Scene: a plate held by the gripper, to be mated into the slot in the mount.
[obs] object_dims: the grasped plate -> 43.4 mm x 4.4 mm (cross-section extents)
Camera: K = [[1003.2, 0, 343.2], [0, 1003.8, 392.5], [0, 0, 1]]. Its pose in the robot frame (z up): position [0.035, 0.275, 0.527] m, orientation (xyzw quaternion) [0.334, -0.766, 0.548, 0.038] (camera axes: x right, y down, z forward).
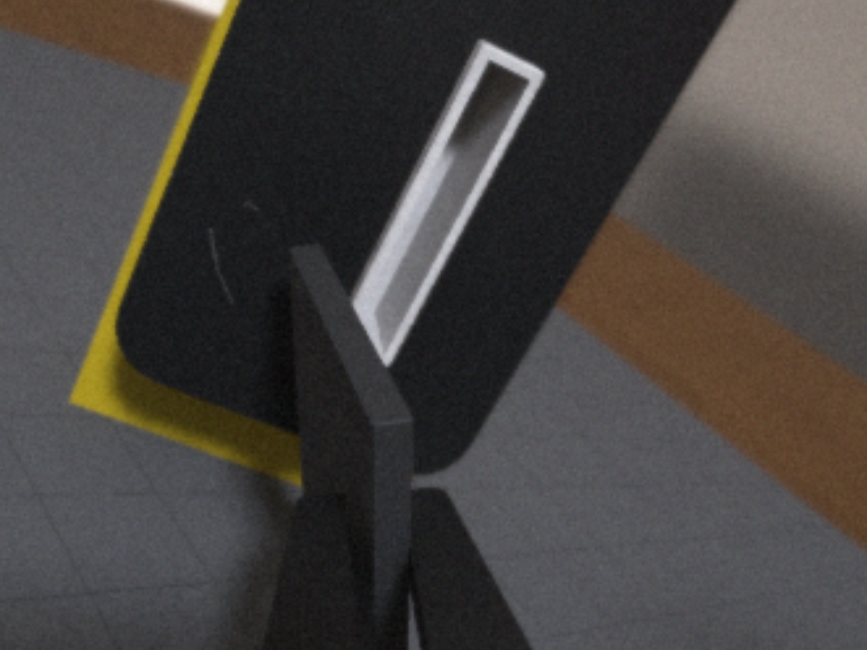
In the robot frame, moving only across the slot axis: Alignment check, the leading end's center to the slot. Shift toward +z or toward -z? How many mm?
+z, 28.6 mm
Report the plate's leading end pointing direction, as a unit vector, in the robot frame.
[0.72, -0.69, 0.00]
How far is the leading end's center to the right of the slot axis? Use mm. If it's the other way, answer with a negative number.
-22.3
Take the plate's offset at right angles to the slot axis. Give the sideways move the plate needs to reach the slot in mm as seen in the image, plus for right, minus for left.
+22.3 mm
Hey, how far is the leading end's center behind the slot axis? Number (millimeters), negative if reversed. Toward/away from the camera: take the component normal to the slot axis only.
19.0
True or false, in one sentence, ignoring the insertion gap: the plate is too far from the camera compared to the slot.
True, it is too far from the camera.
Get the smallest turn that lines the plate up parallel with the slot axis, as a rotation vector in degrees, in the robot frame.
[0, 0, -12]
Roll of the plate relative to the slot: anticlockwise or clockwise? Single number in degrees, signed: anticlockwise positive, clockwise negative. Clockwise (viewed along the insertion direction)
27
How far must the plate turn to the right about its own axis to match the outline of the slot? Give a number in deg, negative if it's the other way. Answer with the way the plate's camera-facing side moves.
27
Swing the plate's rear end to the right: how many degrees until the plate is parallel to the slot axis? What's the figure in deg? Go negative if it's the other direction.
-9
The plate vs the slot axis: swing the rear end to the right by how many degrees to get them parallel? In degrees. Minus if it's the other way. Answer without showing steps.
-9
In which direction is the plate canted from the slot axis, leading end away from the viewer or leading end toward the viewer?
Toward
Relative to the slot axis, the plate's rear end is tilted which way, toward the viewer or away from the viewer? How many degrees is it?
Away, 7°
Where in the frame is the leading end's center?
(310, 378)
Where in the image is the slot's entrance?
(432, 218)
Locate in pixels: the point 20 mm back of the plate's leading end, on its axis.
(340, 454)
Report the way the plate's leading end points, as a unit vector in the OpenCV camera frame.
[-0.23, -0.52, 0.82]
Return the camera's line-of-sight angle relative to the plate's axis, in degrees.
33°
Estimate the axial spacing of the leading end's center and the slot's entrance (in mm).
4.7 mm
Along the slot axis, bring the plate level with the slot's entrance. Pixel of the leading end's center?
(309, 364)
